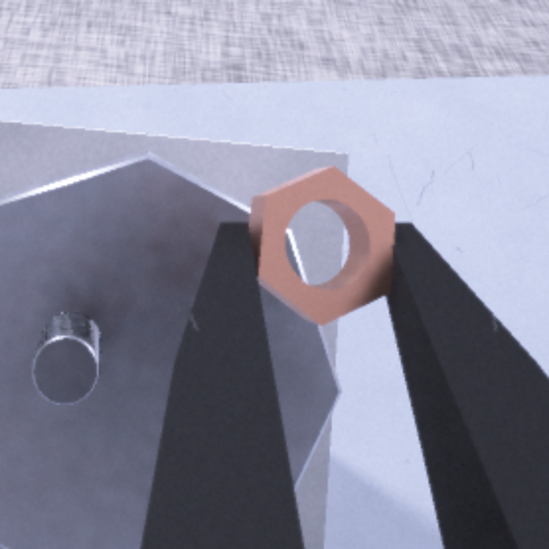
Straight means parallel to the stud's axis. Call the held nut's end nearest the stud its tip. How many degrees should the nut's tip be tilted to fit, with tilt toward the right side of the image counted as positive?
4°
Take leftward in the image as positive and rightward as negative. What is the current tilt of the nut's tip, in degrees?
4°
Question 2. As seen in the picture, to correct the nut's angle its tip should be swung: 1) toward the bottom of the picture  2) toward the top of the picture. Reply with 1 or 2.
2
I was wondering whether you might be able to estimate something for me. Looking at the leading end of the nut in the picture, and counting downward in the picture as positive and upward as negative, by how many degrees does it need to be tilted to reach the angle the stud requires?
-6°
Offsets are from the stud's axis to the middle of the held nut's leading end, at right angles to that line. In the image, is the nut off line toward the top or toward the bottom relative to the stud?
Toward the top
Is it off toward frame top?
Yes
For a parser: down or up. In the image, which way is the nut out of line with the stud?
up
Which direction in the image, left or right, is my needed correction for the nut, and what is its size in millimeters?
Left, 31.9 mm
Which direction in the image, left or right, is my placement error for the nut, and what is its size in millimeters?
Right, 31.9 mm
